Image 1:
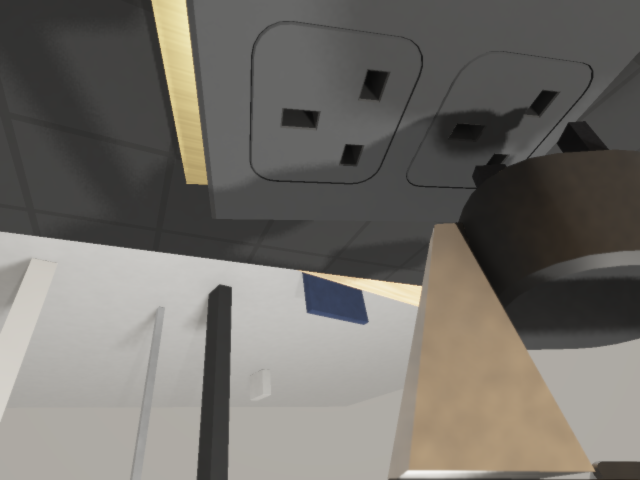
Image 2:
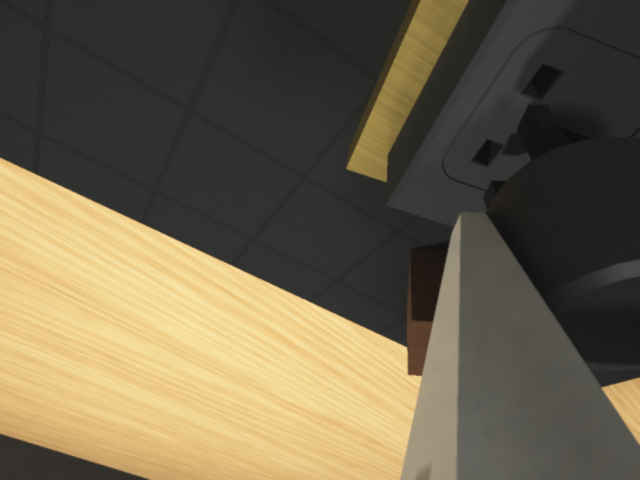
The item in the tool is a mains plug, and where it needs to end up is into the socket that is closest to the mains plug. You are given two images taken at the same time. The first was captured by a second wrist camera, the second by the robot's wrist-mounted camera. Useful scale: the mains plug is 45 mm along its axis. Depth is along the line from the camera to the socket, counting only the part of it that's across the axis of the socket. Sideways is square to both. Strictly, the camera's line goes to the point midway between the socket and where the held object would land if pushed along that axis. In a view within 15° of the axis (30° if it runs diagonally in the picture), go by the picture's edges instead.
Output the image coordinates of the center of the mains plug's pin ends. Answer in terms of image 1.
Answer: [515, 167]
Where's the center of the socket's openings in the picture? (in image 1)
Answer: [489, 134]
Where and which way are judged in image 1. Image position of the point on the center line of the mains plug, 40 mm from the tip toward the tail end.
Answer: [581, 292]
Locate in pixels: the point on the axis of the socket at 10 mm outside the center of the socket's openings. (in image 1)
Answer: [503, 156]
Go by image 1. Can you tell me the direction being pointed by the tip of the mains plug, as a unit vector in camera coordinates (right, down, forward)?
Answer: [0.01, -0.79, 0.62]
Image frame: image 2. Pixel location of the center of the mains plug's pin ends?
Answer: [550, 156]
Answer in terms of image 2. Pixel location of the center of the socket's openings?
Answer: [544, 132]
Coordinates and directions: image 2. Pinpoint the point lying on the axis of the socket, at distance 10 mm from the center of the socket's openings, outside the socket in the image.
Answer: [554, 155]
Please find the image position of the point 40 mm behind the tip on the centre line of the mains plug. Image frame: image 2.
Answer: [628, 303]
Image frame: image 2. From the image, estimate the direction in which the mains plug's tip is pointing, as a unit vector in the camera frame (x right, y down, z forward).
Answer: [0.01, -0.79, 0.62]
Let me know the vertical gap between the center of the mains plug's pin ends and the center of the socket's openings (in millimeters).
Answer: 13.1 mm
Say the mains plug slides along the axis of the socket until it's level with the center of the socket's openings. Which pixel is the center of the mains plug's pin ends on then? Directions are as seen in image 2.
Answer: [537, 126]
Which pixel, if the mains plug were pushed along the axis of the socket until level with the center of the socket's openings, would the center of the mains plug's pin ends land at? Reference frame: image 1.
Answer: [495, 137]
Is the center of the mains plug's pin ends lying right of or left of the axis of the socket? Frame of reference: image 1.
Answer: Right
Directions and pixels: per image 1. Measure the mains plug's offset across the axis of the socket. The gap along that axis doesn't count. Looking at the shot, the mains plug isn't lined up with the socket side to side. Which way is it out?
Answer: Right
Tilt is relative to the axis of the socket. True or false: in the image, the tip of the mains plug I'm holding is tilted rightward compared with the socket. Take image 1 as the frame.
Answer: True
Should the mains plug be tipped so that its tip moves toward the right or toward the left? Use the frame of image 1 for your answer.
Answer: Its tip should move toward the left.
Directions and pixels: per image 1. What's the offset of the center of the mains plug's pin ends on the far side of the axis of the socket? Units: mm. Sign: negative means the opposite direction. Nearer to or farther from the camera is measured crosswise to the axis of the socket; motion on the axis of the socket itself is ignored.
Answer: 2.9
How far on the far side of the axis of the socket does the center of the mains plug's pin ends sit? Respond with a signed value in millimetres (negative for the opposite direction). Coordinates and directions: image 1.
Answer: 2.9
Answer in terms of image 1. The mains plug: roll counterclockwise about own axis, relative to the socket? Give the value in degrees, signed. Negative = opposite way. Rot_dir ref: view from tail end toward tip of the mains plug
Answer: 15
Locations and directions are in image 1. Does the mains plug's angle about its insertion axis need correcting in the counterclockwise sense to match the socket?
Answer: No.
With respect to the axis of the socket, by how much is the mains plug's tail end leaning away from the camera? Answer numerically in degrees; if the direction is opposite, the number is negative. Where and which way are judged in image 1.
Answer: -8
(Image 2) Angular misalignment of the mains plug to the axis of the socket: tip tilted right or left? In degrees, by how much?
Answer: Left, 3°
